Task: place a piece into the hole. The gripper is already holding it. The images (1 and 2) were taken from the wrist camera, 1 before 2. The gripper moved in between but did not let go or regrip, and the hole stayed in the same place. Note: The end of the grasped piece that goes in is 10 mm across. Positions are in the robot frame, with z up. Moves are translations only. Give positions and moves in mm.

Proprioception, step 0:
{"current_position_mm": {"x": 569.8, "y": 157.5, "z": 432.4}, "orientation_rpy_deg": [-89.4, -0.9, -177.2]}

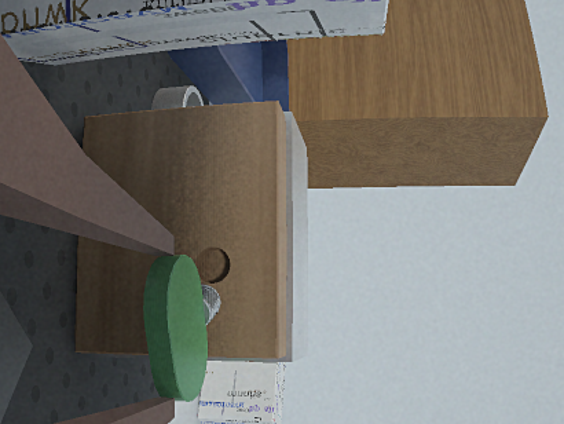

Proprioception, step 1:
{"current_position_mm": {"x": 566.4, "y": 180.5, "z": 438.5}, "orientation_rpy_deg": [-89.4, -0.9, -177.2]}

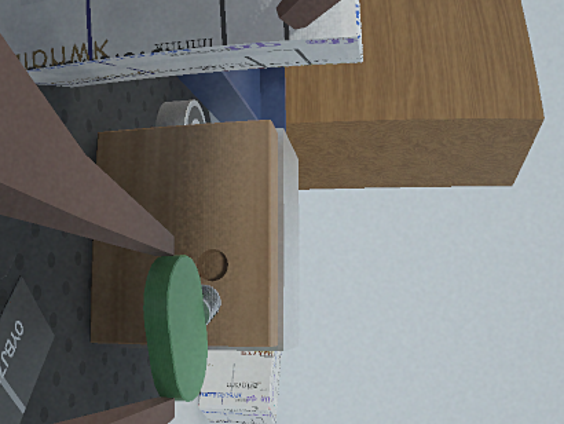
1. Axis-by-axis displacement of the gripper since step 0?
{"x": -3.4, "y": 23.0, "z": 6.1}
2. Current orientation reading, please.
[-89.4, -0.9, -177.2]
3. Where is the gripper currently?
{"x": 566.4, "y": 180.5, "z": 438.5}
